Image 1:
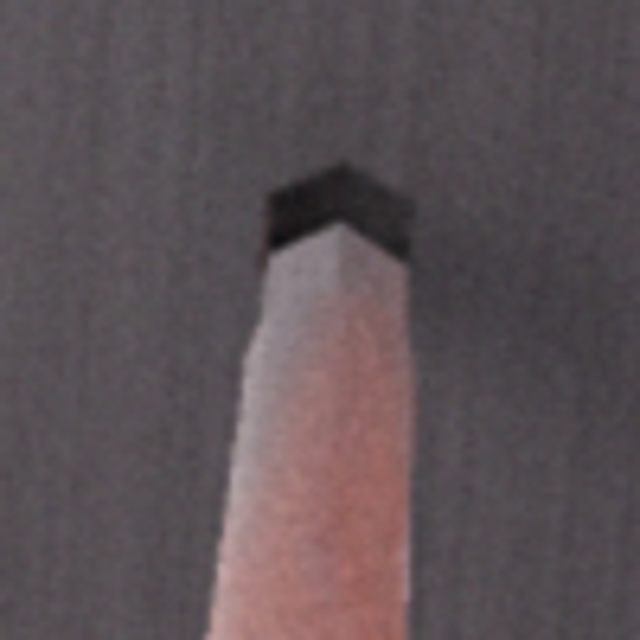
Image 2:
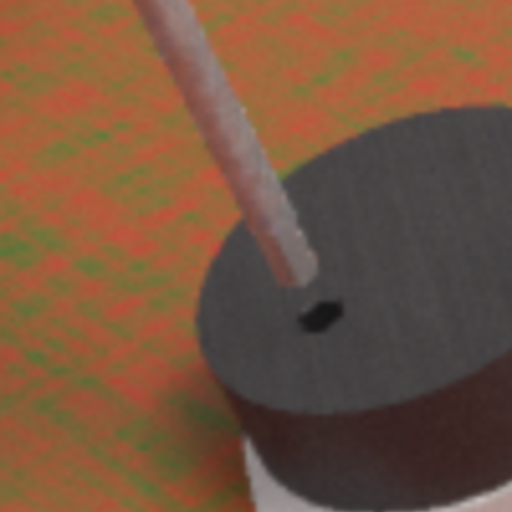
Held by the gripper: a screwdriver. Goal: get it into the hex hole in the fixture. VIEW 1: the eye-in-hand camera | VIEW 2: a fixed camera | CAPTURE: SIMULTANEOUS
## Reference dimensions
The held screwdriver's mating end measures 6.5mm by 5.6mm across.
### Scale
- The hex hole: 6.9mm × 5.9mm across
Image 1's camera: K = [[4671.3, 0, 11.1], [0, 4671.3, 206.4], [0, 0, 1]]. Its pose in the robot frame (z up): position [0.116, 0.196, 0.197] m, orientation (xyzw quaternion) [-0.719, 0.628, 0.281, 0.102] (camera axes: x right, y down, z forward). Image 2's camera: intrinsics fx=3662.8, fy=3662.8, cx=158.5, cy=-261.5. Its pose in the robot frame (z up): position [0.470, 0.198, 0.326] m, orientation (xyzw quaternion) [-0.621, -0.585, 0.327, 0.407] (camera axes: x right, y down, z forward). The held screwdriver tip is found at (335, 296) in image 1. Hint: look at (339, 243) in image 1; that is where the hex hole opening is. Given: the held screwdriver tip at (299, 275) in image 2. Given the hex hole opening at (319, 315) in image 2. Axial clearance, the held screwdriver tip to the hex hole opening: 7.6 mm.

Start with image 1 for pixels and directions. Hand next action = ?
It's lined up and straight, so guide it straight in.
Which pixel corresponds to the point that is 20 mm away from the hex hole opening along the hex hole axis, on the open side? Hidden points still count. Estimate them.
(328, 387)
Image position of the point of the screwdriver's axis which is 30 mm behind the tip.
(315, 543)
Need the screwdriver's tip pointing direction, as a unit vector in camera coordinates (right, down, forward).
[0.09, -0.27, 0.96]
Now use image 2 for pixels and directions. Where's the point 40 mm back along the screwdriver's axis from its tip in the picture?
(187, 55)
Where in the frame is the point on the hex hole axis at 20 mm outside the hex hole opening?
(265, 209)
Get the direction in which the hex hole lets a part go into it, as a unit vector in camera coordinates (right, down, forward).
[0.39, 0.80, 0.46]
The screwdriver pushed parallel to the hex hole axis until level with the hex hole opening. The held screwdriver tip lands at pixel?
(319, 315)
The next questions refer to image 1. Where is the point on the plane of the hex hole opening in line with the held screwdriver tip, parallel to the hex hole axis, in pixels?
(339, 245)
